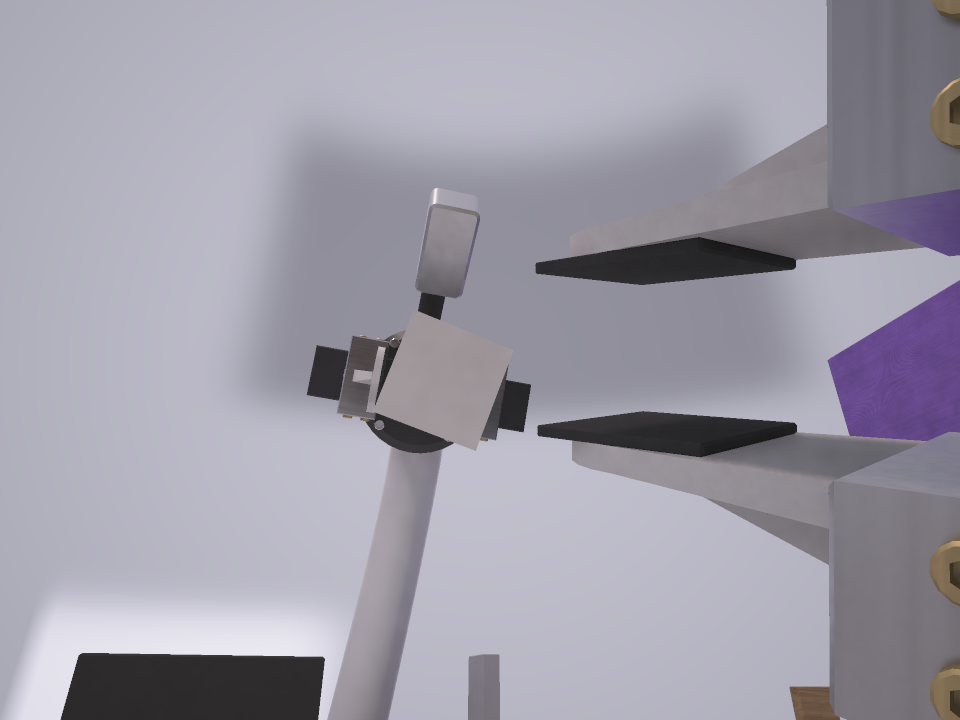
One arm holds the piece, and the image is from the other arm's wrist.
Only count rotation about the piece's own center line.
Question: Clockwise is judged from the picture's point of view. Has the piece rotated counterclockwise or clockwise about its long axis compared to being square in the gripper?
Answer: clockwise
